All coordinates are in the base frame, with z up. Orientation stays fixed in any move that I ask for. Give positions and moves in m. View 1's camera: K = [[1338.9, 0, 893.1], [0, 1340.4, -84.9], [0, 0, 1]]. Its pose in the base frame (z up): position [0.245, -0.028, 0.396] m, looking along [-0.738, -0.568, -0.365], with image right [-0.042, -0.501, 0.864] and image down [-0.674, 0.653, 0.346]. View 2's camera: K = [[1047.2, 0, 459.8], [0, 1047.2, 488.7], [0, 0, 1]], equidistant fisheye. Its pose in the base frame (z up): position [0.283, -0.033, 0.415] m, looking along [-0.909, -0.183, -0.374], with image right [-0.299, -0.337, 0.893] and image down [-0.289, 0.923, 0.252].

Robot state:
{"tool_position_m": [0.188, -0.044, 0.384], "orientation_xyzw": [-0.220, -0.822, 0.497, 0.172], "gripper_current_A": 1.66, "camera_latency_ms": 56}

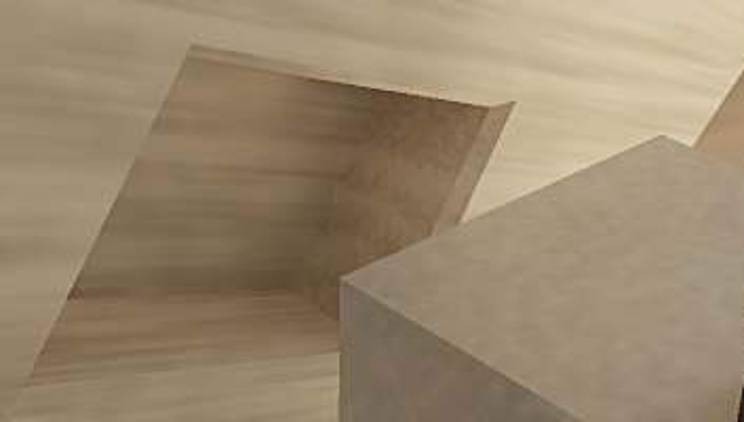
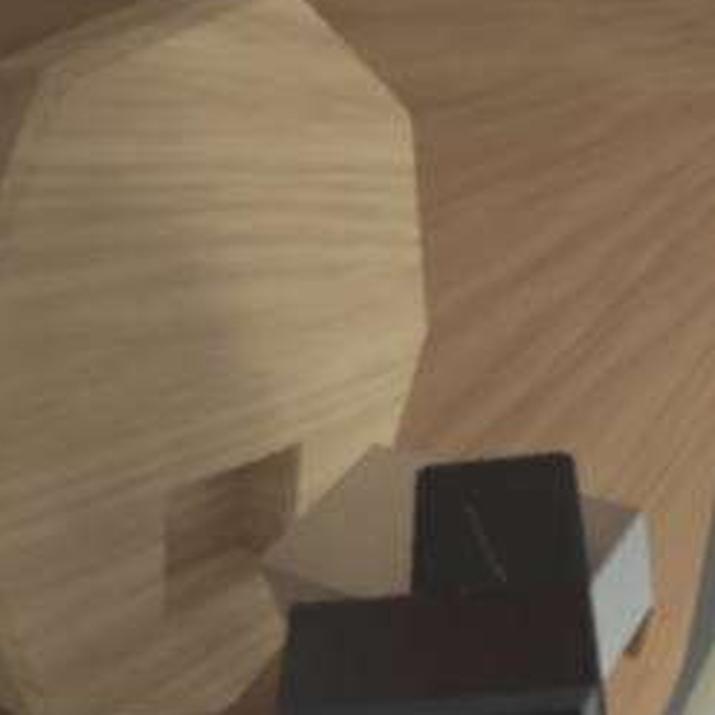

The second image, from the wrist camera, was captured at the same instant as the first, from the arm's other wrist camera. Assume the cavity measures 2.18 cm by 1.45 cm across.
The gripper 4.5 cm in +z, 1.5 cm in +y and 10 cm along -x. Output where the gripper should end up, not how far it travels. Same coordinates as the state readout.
[0.088, -0.029, 0.429]
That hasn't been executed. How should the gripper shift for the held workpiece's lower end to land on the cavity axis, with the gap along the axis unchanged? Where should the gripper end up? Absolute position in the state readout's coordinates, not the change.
[0.192, -0.041, 0.384]
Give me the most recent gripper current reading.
1.66 A
